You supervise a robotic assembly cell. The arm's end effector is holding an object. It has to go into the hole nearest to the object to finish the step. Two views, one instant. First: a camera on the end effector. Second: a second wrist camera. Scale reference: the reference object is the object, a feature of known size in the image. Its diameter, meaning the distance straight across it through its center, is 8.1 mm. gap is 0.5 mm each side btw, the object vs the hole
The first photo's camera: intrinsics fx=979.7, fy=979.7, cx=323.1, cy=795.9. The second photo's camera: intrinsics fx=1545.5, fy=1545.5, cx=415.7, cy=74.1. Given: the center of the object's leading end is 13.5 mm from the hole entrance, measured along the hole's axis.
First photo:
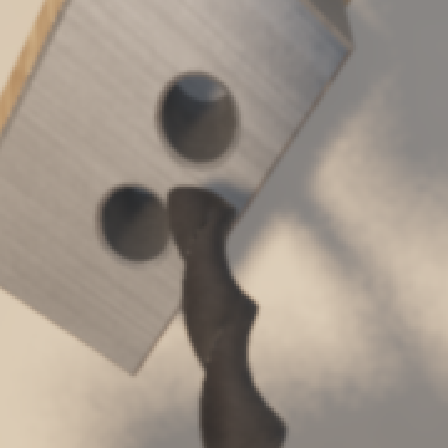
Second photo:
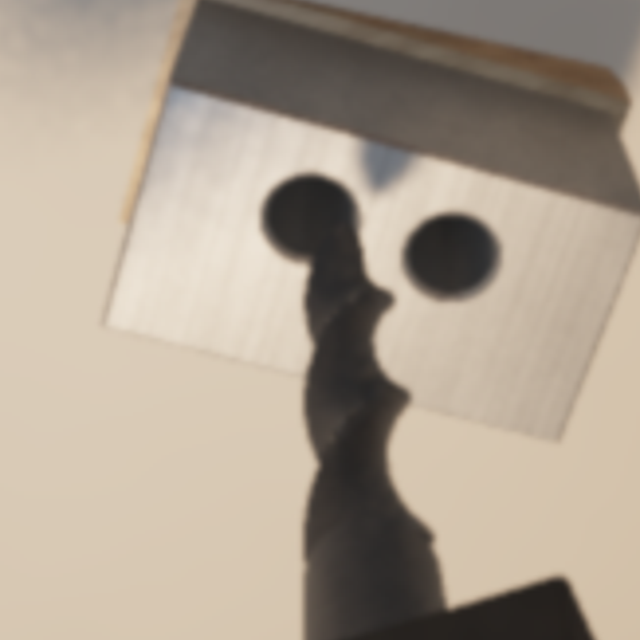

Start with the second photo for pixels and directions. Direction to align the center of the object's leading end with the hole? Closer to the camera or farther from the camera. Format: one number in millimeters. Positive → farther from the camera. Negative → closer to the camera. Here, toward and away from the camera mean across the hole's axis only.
2.1
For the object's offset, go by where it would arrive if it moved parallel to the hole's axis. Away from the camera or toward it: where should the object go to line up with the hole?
Away from it
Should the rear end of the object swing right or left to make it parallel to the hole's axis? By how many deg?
2° left
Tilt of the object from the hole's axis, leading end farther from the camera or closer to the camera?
farther
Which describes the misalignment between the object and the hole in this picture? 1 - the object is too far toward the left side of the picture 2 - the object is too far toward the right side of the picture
2
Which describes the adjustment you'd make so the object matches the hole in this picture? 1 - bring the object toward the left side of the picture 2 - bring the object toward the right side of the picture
1
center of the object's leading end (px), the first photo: (201, 204)
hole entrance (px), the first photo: (198, 122)
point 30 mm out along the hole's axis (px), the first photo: (189, 221)
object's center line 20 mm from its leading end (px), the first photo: (218, 296)
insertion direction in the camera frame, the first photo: [-0.05, -0.77, 0.63]
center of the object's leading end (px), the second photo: (346, 263)
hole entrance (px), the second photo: (310, 219)
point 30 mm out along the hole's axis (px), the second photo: (296, 375)
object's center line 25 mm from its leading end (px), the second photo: (355, 371)
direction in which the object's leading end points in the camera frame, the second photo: [-0.07, -0.21, 0.98]
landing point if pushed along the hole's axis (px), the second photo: (348, 202)
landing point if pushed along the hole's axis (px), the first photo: (203, 162)
